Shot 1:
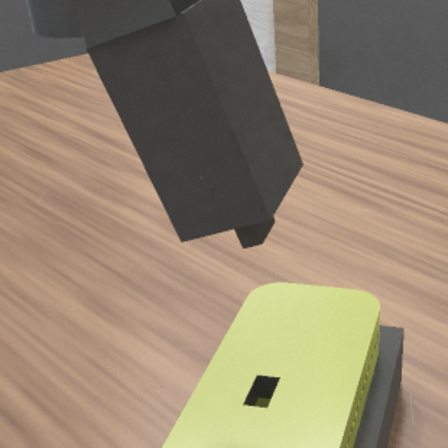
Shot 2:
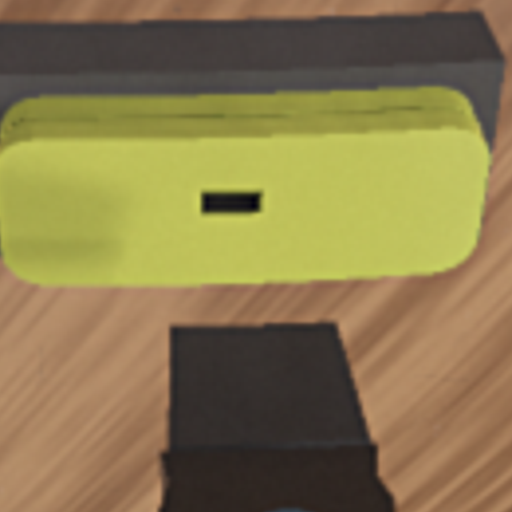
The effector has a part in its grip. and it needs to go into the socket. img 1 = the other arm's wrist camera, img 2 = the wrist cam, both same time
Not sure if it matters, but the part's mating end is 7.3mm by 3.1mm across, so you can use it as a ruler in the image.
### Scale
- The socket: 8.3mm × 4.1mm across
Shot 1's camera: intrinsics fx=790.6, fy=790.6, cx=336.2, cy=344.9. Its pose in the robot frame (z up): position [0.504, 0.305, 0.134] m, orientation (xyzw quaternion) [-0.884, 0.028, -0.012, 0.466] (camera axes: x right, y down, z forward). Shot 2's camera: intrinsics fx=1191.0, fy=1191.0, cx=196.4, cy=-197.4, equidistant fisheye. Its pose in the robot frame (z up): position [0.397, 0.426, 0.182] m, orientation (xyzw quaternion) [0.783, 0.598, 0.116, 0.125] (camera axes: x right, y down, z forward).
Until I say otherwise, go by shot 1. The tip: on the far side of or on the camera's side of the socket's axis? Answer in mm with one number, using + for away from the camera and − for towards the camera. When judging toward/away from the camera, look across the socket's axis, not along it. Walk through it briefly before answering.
Shot 1: tip at (259, 235), socket at (262, 391)
Shot 2: tip at (250, 355), socket at (232, 202)
Let g be the gap along the axis, d the offset away from shot 1's camera, and s the offset to the right in shot 1
s ≈ 1.3 mm
In shot 1 it looks 22.4 mm out along the axis: 0.79 g + 0.61 d = 22.4
In shot 2 it looks 0.5 mm across the axis (right is positive): 0.97 d + 0.23 s = 0.5
Solving: g = 28.2 mm, d = 0.2 mm
Final answer: +0.2
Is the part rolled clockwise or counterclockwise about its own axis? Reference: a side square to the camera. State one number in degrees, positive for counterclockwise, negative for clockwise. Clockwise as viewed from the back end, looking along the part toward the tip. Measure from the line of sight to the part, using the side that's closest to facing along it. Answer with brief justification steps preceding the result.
Across its tip, its midline runs from (250, 237) to (269, 233)
Square to the camera, that would run from (249, 239) to (269, 231)
So it's rolled about 25° clockwise
Final answer: -25
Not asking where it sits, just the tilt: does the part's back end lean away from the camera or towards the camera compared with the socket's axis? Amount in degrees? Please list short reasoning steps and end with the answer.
If it were straight, the part would be seen about 64° from end-on
It's seen about 70° from end-on
Its back end leans 70 - 64 = 6° away from the camera, so its tip points towards the camera
Final answer: 6 deg away
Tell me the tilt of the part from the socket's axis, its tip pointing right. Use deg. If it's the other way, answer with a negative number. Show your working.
Tip at (259, 235)
30 mm back along its center line: (169, 26)
If it were straight, that would be at (245, 14)
The difference has a component of 77.9 px left
At about 8.13 px/mm, that's 77.9 / 8.13 = 9.6 mm
Its back end leans asin(9.6 / 30) = 19° that way, so its tip points right
Final answer: +19
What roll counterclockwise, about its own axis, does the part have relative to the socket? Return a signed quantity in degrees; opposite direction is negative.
0
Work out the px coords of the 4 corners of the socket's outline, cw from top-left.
(256, 374), (280, 377), (267, 408), (242, 405)
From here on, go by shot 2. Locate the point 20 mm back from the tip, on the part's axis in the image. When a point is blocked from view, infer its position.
(261, 440)
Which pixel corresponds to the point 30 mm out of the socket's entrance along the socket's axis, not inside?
(246, 360)
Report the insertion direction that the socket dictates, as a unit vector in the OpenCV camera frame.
[-0.03, -0.33, 0.94]
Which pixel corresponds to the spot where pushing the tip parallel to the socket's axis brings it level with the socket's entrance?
(236, 209)
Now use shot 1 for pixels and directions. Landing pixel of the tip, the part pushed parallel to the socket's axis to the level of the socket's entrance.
(269, 389)
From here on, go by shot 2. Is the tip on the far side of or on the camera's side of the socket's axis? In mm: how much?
1.2 mm to the far side
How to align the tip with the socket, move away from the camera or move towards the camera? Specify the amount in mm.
1.2 mm towards
